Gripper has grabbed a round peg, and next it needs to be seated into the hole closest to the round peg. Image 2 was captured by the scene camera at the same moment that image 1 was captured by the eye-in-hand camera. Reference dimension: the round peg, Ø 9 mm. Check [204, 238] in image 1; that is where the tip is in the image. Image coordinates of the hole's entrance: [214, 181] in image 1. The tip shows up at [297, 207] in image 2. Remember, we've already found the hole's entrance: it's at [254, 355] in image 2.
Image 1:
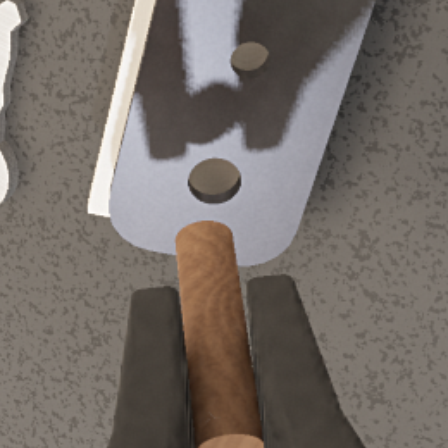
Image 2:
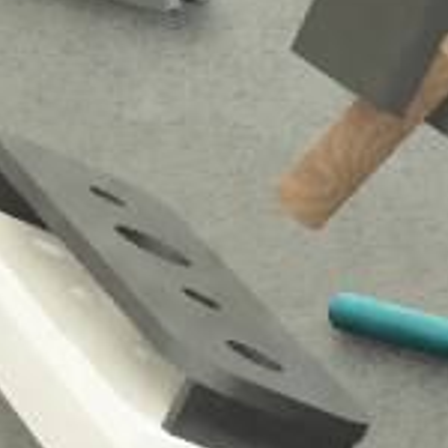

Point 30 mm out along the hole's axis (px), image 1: [228, 285]
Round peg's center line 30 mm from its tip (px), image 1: [226, 421]
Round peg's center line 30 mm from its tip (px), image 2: [432, 65]
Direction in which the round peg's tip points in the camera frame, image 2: [-0.68, 0.66, 0.30]
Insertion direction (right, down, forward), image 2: [-0.48, 0.87, 0.14]
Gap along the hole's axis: 22.4 mm
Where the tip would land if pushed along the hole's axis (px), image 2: [226, 341]
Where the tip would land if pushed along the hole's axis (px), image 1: [196, 166]

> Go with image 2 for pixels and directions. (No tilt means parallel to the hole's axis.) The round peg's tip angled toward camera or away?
away

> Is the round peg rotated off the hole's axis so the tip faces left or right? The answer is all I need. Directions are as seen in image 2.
Left

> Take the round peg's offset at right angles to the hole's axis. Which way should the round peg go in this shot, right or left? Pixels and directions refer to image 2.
It should go right.
